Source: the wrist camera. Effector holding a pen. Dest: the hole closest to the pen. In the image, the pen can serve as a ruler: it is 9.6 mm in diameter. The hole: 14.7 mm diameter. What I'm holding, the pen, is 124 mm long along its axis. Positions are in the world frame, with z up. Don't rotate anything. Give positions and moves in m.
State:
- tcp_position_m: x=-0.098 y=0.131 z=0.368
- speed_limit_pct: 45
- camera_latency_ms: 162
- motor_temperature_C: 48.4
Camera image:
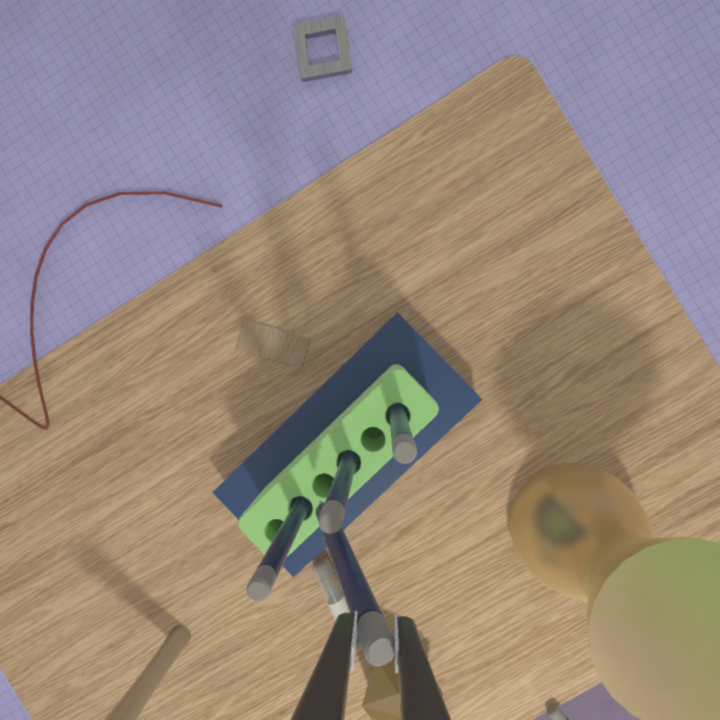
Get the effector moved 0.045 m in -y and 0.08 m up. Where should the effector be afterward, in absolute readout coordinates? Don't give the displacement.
x=-0.098 y=0.086 z=0.448
